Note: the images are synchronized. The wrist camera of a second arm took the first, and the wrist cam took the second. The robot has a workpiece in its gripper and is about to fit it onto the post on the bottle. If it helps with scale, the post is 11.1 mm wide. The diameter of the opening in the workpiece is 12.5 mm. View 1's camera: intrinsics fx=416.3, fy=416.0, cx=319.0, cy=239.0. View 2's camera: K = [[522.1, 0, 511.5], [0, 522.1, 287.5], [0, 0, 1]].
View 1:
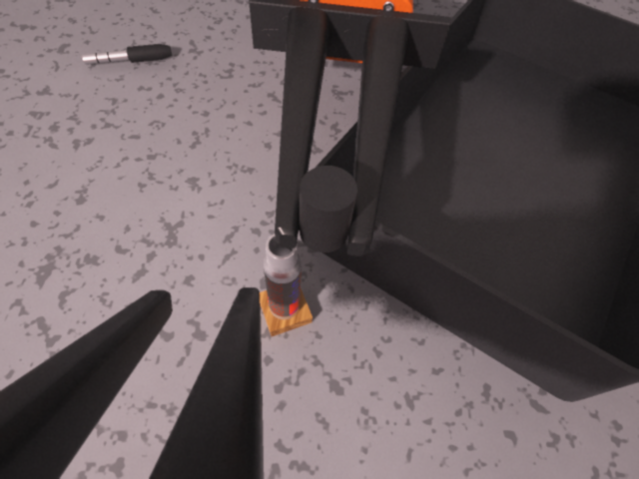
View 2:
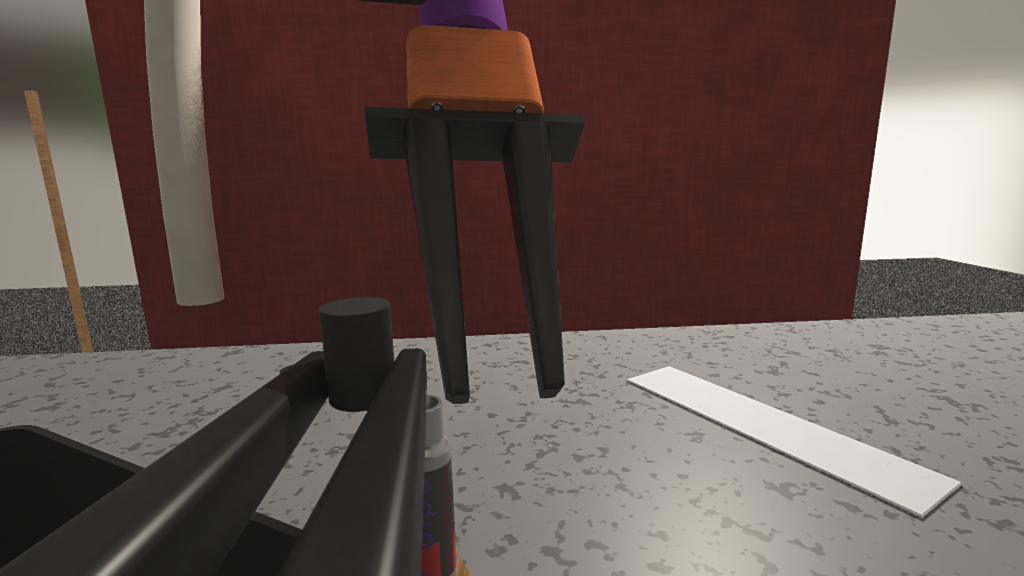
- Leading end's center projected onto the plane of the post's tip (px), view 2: [364, 412]

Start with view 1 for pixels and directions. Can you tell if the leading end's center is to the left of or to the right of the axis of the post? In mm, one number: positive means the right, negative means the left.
14.8

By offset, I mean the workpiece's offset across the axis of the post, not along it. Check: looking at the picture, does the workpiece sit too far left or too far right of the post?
Too far right
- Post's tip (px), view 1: [281, 245]
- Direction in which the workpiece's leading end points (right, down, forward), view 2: [0.02, 0.97, 0.23]

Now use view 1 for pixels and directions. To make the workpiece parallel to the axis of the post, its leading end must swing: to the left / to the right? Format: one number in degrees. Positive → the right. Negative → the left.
0.0
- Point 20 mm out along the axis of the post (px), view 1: [279, 213]

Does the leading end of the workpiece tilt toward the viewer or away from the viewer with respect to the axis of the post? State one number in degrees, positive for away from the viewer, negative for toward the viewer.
0.0
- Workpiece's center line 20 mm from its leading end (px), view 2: [356, 324]

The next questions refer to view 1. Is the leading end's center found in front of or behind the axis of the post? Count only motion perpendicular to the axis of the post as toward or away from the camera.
Behind

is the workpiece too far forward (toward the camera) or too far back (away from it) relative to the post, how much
too far back, 3.4 mm
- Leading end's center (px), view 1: [323, 231]
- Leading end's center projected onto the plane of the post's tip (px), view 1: [323, 238]
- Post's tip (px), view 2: [421, 402]
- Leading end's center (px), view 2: [363, 397]
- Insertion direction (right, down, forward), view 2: [0.02, 0.97, 0.23]
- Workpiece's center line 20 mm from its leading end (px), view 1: [327, 197]
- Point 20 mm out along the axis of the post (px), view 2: [417, 333]

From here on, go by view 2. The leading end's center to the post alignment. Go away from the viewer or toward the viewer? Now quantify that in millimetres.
Away, 1.8 mm
